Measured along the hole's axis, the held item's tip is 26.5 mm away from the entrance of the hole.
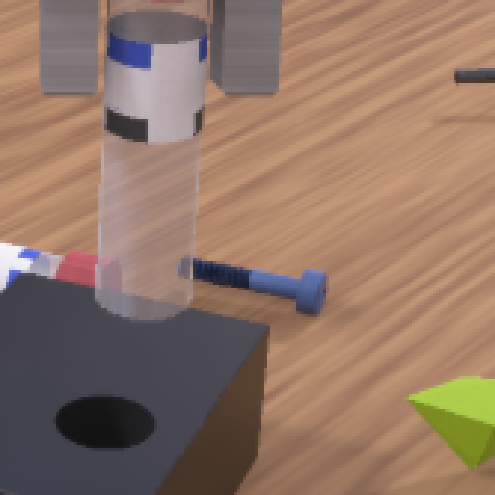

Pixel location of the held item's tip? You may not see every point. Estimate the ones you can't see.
[142, 301]
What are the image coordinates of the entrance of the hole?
[105, 422]
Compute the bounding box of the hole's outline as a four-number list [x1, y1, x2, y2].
[55, 395, 155, 449]
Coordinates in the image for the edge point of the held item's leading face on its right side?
[185, 303]
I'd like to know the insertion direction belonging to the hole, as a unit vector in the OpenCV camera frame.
[0.00, 0.87, 0.48]
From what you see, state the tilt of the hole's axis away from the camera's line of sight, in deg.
57°
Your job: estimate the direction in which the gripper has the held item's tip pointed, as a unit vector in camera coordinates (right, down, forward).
[0.00, 0.87, 0.48]
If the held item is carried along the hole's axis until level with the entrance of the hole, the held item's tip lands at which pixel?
[136, 423]
